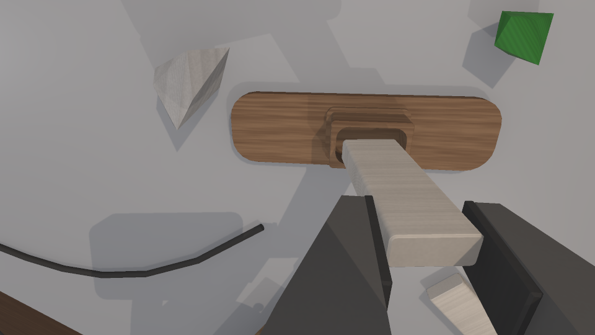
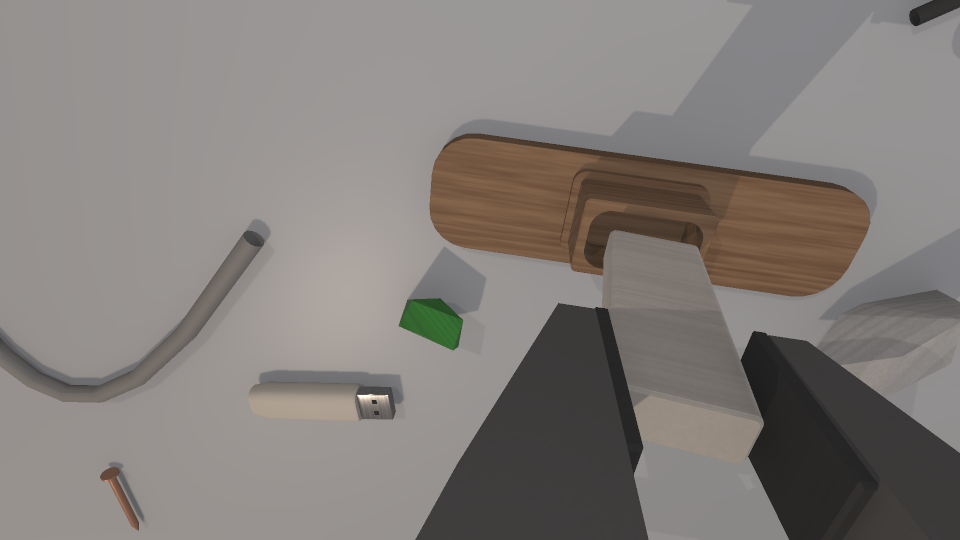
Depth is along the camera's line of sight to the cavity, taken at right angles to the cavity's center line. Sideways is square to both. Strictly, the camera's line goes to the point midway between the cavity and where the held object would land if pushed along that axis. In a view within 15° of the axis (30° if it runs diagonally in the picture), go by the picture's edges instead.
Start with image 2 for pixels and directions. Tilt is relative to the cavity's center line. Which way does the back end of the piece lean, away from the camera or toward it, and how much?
Toward the camera, 6 degrees.

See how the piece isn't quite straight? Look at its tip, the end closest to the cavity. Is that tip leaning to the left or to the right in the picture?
Right

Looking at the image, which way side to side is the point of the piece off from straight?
Right

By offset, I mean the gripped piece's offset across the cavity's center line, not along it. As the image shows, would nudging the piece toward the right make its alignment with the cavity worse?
Yes

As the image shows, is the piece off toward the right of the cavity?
Yes

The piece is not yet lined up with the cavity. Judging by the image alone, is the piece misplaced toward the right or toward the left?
Toward the right

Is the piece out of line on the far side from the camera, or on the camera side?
On the far side from the camera, 0.7 mm.

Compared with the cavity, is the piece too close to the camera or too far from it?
Too far

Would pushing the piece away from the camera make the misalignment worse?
Yes
